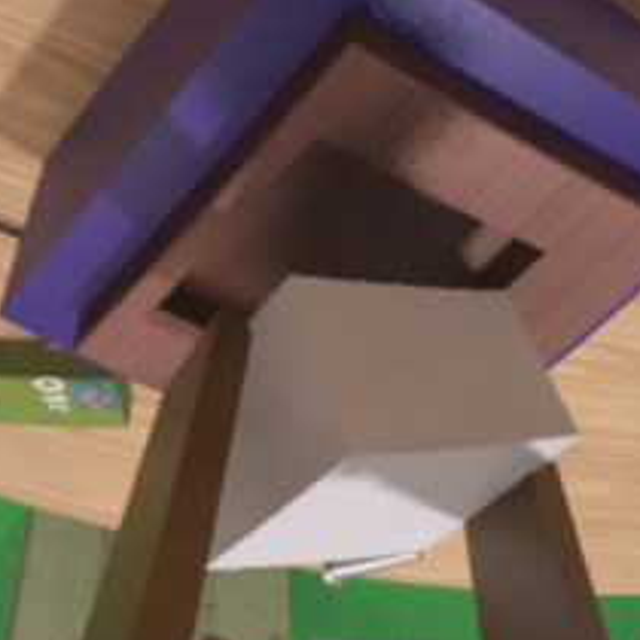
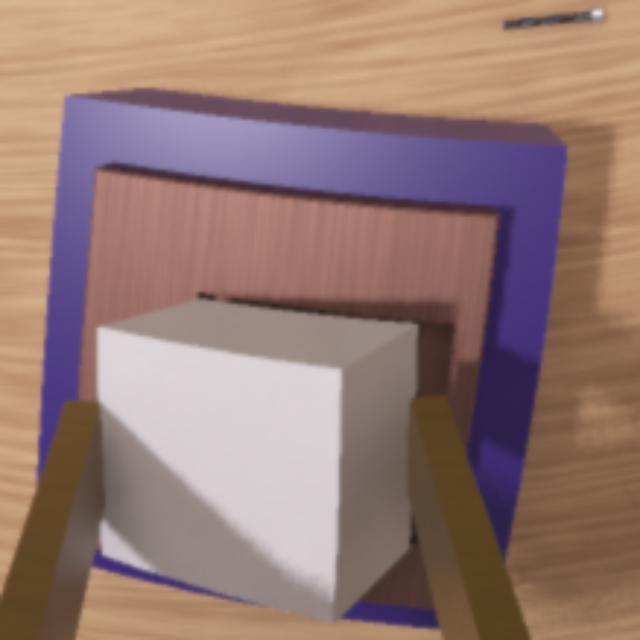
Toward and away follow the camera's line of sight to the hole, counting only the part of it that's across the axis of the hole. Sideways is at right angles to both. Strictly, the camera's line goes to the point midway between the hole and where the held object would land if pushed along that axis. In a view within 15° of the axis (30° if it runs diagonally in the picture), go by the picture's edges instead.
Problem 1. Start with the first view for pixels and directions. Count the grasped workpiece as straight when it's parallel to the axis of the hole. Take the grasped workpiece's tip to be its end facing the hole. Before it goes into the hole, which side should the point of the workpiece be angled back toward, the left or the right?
It should be angled back toward the right.

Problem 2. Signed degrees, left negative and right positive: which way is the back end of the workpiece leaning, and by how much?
+13.0°

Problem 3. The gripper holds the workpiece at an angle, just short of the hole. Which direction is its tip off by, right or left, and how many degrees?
Left, 13.0 degrees

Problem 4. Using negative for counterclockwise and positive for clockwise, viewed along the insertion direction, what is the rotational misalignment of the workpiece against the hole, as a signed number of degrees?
-6.1°

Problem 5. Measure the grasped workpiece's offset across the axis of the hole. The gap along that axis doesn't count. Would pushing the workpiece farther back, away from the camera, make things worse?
Yes

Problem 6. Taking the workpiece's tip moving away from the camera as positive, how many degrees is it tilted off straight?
-12.5°

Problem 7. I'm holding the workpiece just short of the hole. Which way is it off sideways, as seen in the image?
Left.
